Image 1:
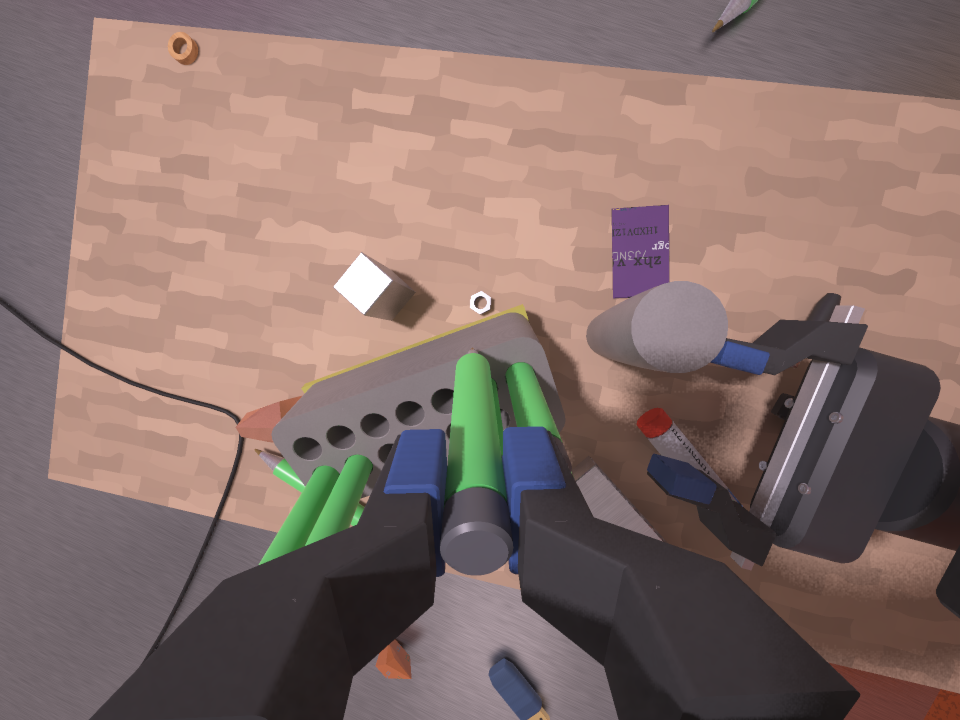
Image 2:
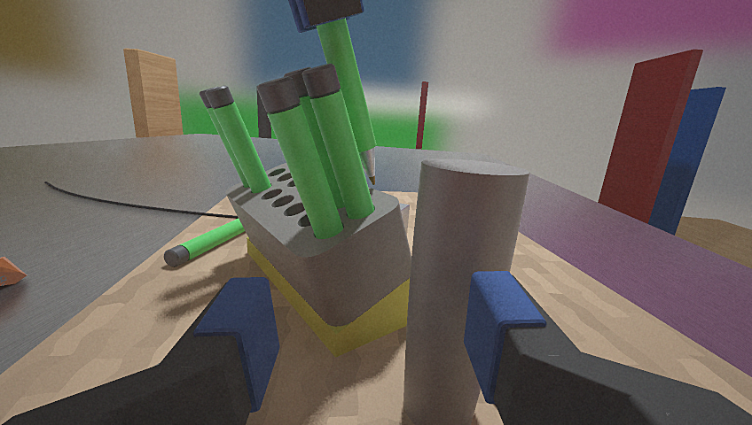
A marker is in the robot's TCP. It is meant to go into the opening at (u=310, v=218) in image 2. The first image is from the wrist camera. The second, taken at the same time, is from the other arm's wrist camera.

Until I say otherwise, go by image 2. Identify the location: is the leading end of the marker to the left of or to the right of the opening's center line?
Right

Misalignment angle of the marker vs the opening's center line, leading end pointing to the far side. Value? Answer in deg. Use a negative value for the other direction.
0

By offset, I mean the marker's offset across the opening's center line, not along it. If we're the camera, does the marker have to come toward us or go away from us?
toward us

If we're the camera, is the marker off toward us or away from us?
away from us

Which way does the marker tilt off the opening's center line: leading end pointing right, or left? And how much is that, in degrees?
0 deg

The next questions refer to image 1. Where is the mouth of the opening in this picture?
(495, 420)

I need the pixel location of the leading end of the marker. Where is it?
(472, 349)

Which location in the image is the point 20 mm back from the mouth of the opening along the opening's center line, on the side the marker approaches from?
(498, 445)

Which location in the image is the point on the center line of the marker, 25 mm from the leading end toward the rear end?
(472, 372)

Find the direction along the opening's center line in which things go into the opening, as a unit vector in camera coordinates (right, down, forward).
[-0.03, -0.38, 0.92]

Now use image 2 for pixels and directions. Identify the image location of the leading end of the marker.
(373, 184)

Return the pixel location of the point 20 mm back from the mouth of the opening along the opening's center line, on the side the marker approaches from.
(296, 183)

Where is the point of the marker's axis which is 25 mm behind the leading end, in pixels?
(362, 141)

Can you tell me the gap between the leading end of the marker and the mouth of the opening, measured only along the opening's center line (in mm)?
1

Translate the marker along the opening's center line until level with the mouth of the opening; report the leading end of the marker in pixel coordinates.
(374, 186)

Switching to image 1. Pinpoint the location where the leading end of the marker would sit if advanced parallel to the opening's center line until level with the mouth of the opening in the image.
(472, 348)

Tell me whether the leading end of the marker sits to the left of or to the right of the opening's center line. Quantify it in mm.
8 mm left

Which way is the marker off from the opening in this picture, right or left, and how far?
Left, 8 mm
